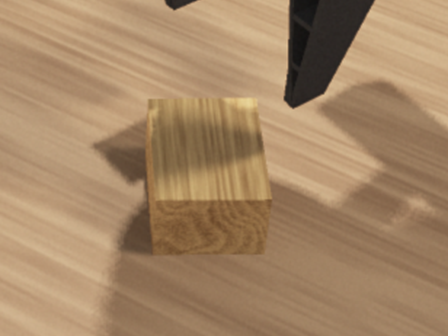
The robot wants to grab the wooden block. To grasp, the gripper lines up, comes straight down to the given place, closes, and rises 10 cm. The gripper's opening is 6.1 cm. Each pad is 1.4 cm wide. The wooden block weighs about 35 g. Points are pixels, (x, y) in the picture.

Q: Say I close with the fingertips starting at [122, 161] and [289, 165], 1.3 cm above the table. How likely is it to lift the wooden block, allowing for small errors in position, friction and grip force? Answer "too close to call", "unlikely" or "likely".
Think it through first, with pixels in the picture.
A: Way in: clear.
The fingers overlap it by 1.4 cm from their tips.
Width at the pads: 3.9 cm
Once gripped, the pads press on it head-on.
Weight: about 35 g
Center of mass: [205, 175], 0.7 cm horizontally from the middle of where it's gripped
The pads can hold that.
Answer: likely
